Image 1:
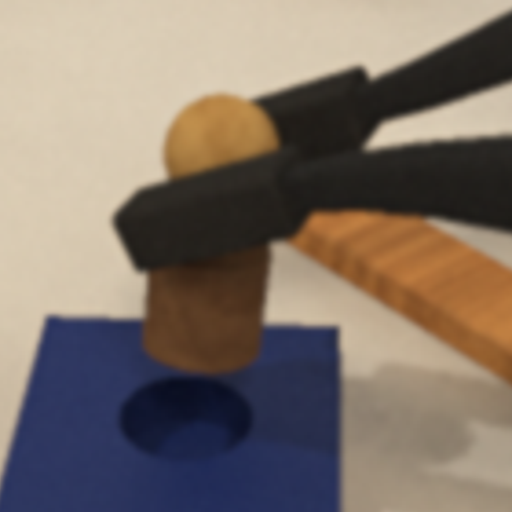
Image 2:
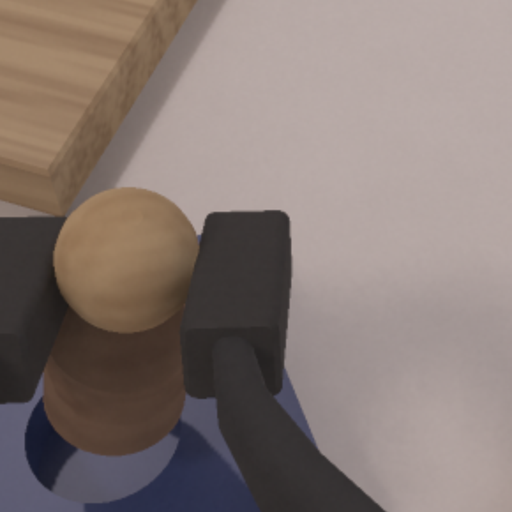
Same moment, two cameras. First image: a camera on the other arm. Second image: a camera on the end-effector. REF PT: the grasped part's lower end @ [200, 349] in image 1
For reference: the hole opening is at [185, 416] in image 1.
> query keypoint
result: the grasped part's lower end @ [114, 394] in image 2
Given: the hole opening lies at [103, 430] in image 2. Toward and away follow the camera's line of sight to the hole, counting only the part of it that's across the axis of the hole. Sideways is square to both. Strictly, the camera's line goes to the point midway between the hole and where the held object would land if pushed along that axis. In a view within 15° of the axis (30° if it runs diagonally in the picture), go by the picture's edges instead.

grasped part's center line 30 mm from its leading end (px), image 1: [225, 99]
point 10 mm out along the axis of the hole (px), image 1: [185, 351]
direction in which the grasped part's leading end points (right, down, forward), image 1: [-0.06, 0.85, 0.52]
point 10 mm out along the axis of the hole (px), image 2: [86, 382]
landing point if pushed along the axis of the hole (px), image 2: [127, 435]
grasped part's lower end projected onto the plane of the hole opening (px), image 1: [200, 405]
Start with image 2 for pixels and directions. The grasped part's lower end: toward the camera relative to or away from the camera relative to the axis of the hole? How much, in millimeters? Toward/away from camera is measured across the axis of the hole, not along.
toward, 2 mm
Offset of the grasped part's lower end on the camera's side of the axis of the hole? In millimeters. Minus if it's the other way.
2
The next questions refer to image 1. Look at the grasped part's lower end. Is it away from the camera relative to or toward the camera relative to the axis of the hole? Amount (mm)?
away, 2 mm
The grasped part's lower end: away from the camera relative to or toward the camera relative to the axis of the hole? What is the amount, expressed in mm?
away, 2 mm
